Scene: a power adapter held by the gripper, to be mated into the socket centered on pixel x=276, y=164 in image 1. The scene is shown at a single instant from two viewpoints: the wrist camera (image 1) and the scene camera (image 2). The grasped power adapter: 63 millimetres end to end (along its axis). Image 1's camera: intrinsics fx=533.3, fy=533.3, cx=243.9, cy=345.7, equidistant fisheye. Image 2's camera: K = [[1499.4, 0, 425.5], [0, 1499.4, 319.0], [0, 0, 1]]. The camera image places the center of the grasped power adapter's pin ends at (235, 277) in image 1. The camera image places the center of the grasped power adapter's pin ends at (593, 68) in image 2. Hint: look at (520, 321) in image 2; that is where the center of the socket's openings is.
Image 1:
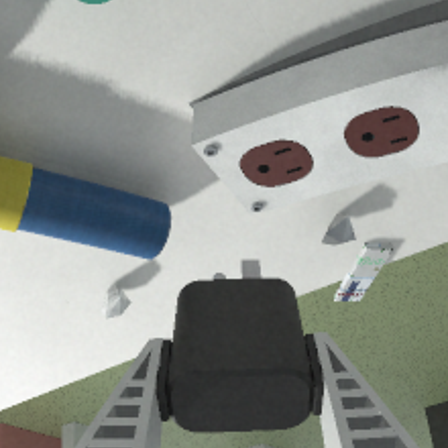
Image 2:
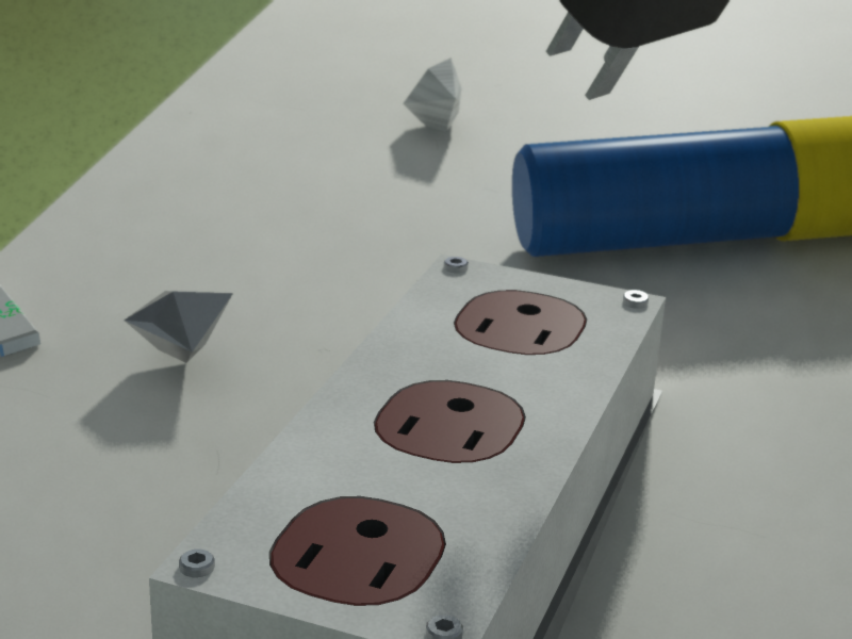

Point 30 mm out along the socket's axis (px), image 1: (281, 224)
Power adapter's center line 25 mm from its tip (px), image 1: (237, 318)
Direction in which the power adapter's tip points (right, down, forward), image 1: [-0.03, -0.62, 0.78]
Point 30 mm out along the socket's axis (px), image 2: (530, 189)
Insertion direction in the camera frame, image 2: [-0.04, 0.89, 0.46]
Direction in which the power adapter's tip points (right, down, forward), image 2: [-0.35, 0.60, 0.72]
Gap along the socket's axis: 52.0 mm
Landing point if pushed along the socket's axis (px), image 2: (572, 297)
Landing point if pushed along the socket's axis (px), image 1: (234, 165)
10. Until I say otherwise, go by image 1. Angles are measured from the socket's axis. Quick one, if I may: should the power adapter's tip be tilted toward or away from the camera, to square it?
Toward
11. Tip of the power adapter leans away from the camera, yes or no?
Yes
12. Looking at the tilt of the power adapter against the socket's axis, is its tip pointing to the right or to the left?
Left
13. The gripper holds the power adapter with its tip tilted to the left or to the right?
The tip is tilted to the left.
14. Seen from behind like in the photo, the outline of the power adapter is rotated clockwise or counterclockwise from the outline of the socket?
clockwise
